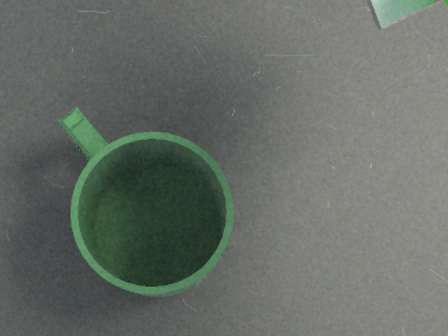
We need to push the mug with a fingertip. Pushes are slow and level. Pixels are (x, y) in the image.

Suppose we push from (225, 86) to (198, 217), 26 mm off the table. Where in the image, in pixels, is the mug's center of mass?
(148, 213)

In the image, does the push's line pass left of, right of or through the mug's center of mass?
Right of it

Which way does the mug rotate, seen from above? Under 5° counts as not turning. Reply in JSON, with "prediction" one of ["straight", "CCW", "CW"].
{"prediction": "CW"}
